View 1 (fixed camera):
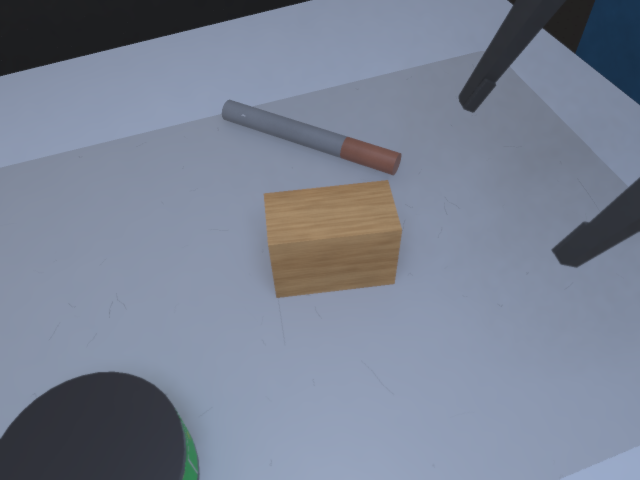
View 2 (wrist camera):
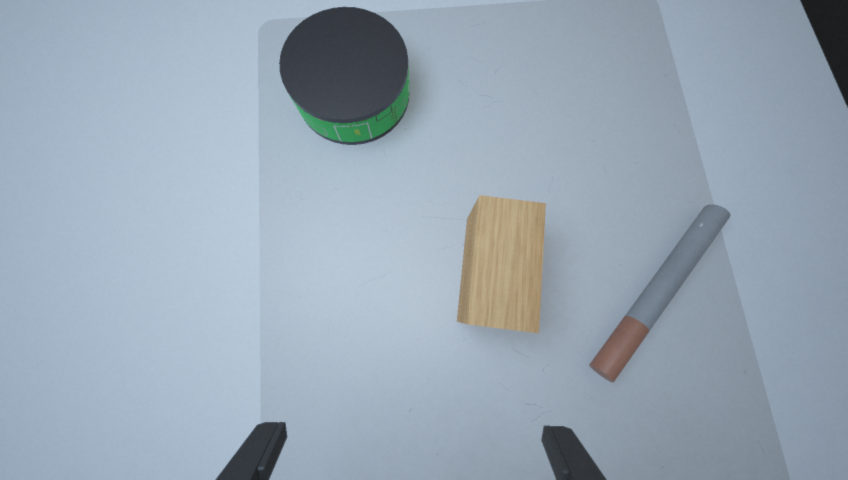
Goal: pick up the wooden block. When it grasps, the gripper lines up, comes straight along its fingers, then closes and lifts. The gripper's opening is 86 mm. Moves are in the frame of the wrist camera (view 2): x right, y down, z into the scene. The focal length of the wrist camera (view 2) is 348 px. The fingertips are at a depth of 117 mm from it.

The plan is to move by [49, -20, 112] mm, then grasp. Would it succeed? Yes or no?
Yes

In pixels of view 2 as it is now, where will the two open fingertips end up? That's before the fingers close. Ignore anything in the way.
[427, 305] and [557, 307]
